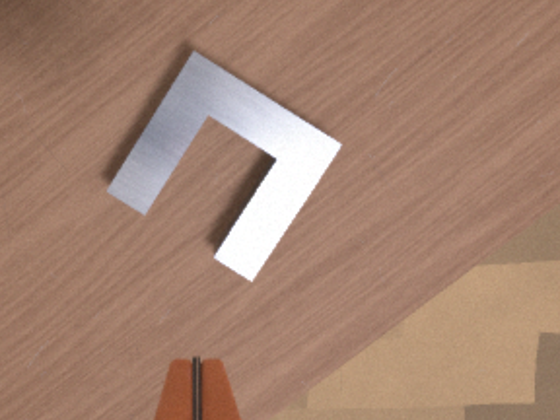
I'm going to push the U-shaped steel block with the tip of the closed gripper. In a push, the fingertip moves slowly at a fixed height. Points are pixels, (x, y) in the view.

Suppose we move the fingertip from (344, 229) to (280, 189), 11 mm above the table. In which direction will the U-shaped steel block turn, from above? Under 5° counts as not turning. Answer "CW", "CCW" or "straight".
straight
